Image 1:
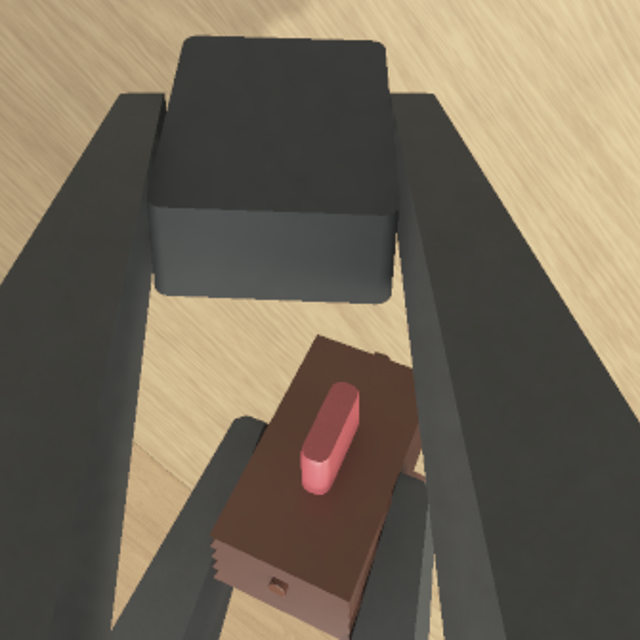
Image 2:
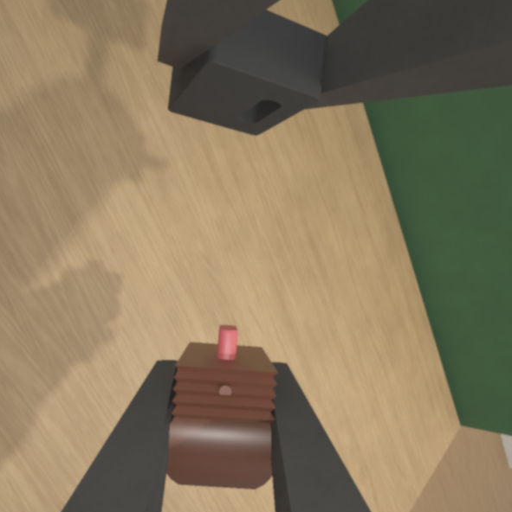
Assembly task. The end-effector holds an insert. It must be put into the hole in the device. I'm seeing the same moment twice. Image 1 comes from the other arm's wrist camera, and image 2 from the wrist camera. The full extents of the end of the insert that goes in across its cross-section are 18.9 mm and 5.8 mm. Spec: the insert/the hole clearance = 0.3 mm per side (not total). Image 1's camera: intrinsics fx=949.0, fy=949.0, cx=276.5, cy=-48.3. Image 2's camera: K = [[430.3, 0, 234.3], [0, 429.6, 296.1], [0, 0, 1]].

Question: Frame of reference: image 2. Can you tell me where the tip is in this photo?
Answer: (228, 327)

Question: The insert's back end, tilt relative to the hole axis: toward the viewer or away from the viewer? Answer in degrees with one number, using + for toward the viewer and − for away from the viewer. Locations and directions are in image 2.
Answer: 1

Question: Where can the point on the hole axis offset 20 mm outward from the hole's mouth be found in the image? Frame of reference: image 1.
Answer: (320, 293)

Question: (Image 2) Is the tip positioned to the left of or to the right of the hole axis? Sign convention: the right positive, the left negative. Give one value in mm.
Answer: -1

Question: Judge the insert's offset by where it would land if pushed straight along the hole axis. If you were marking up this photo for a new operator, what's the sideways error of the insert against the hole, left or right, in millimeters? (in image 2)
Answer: Left, 1 mm

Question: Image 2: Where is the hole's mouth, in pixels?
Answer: (258, 112)

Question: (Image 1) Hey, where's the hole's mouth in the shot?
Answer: (323, 200)

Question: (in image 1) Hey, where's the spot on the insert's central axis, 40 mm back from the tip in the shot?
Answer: (332, 548)

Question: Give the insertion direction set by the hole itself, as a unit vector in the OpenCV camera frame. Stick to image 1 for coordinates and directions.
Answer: [0.00, -0.87, -0.49]

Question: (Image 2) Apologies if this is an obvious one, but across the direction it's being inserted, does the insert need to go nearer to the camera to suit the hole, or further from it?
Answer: nearer

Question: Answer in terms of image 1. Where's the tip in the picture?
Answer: (330, 420)

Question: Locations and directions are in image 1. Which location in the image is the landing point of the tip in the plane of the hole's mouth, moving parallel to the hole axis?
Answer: (342, 160)

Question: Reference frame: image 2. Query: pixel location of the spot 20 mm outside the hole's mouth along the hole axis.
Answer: (249, 181)

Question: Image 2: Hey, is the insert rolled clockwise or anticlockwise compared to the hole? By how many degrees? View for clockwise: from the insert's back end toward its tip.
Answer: Anticlockwise, 23 degrees

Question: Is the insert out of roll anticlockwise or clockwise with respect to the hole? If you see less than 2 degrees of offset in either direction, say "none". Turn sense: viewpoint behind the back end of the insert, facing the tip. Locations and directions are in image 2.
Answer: Anticlockwise

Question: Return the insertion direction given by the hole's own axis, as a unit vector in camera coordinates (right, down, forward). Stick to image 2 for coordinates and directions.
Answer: [0.12, -0.99, -0.04]

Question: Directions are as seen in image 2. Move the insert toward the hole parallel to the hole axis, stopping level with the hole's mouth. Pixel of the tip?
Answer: (253, 123)

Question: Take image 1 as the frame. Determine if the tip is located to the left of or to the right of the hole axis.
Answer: Right

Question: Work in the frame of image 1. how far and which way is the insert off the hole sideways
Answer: 3 mm right
